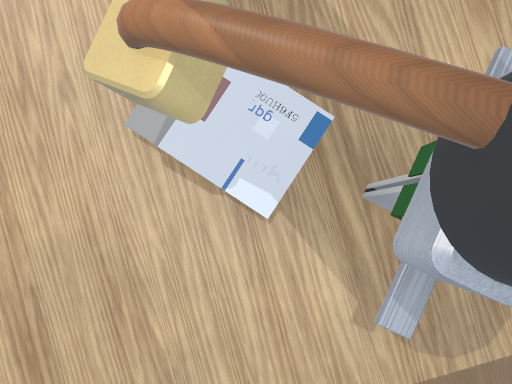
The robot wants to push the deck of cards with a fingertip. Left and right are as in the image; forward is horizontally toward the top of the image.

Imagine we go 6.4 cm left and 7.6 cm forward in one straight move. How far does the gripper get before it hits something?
About 3.9 cm
